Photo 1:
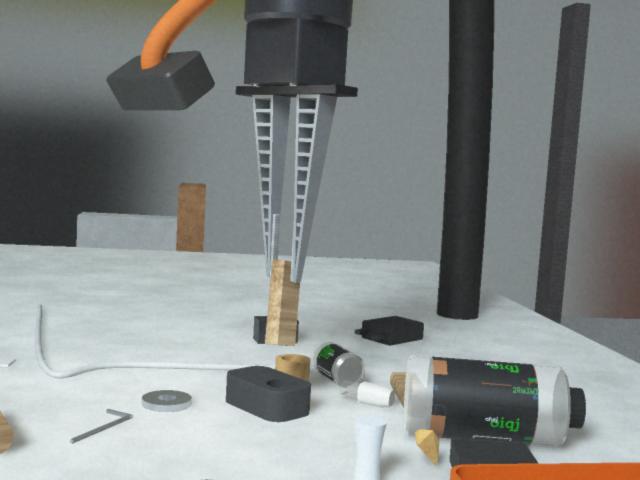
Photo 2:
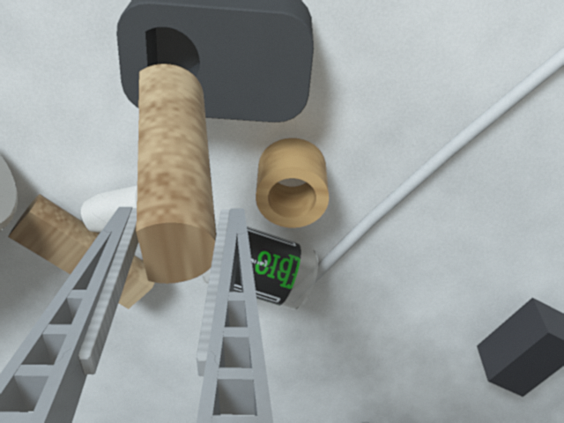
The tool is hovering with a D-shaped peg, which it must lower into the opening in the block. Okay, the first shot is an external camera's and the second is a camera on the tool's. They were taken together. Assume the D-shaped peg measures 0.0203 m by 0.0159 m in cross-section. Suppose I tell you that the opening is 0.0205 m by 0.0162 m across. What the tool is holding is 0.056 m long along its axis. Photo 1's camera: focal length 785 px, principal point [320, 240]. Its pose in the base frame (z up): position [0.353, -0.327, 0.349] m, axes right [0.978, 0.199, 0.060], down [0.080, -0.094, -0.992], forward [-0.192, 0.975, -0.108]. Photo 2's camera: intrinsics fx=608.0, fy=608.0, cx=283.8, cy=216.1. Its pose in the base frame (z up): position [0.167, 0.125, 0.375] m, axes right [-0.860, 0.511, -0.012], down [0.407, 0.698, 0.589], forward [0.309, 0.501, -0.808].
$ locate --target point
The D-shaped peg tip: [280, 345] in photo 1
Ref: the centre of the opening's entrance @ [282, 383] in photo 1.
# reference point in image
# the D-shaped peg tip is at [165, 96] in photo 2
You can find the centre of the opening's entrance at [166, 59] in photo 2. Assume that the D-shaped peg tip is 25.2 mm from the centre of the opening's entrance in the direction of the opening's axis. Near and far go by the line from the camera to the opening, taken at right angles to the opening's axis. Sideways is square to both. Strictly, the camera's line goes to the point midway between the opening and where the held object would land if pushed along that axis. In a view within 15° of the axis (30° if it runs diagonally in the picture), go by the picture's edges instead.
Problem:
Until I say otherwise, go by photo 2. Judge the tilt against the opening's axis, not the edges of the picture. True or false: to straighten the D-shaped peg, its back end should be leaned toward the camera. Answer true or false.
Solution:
true
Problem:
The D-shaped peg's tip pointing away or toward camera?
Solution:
toward
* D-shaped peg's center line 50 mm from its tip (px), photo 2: [169, 235]
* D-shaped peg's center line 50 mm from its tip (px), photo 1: [286, 270]
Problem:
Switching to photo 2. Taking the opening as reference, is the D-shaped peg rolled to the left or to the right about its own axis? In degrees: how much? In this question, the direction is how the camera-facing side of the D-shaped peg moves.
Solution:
left, 4°
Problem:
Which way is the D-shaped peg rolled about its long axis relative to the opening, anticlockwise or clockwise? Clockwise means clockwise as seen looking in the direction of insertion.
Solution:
anticlockwise
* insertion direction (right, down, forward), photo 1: [-0.06, 0.99, 0.11]
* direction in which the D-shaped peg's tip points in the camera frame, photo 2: [-0.15, -0.73, 0.66]
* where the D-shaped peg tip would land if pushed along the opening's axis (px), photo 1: [278, 382]
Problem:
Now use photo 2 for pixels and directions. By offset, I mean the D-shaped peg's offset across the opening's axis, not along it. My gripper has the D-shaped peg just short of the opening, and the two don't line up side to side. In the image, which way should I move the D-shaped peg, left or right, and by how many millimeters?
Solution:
Left, 3.8 mm
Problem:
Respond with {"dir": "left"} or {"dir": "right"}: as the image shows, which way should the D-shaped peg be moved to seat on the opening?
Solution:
{"dir": "left"}
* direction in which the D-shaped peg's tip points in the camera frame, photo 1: [-0.08, 0.99, -0.15]
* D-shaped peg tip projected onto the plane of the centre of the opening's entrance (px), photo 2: [179, 61]
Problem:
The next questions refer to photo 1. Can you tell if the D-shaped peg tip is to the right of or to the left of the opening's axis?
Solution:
left
